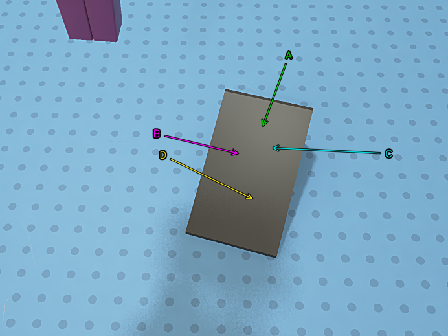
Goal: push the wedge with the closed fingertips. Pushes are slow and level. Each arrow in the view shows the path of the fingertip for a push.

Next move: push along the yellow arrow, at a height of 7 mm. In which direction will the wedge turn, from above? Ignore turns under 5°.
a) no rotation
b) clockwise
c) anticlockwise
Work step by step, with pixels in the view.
The push goes from (170, 159) to (251, 198).
In the view, it goes mostly right.
The center of mass is at (253, 159). Projected to the push's height, it's at (252, 163).
The push's line passes below the center of mass.
Pushing right, below the center of mass, turns it counterclockwise.
Answer: c
